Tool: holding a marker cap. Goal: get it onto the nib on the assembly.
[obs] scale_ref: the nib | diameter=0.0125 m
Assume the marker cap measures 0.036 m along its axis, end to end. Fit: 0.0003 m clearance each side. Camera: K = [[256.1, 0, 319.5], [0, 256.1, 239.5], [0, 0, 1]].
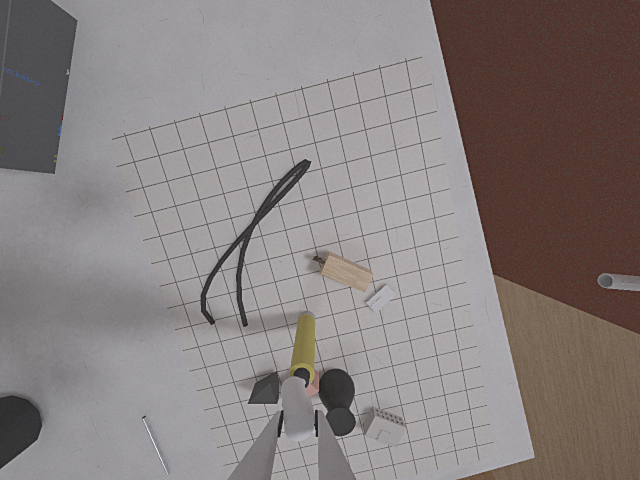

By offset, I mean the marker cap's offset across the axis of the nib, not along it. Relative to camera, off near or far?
Near
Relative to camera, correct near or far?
Far
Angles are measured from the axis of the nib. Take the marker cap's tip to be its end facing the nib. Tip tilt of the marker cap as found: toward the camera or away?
As found, the tip is tilted 9° away from the camera.
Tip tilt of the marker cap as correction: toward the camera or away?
As correction, the tip should be tilted 9° toward the camera.
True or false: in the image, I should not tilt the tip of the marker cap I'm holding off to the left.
True
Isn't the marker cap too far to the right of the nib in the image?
No
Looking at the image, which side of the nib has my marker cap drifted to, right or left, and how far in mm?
Left, 5.3 mm
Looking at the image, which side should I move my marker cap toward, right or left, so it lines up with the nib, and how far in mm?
Right, 5.3 mm
